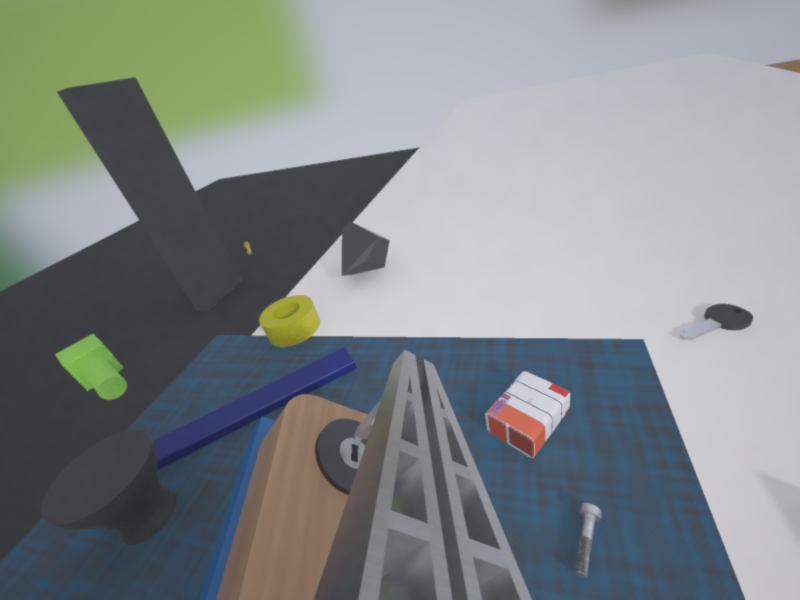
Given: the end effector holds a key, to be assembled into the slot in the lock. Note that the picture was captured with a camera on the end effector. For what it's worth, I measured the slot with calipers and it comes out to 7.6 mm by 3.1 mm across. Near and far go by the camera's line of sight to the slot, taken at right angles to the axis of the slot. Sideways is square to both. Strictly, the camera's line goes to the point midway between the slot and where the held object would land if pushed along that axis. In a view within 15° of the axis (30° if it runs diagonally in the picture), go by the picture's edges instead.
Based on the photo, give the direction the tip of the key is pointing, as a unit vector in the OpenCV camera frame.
[-0.53, 0.72, 0.44]
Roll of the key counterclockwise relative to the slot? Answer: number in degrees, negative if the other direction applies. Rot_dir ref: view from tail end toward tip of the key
-4
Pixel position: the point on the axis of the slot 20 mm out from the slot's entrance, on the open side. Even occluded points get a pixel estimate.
[380, 424]
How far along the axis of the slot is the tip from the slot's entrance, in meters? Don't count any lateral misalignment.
0.0060 m
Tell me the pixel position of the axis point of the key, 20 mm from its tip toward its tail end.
[382, 408]
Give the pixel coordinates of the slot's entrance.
[354, 453]
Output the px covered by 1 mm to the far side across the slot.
2.0
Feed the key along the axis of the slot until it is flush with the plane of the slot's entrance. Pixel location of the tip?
[349, 447]
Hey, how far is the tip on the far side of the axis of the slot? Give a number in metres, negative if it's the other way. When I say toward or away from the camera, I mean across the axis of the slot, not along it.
0.0002
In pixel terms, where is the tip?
[356, 438]
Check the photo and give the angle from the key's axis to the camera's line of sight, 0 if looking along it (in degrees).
44
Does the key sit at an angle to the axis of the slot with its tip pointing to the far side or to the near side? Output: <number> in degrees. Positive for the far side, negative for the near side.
0
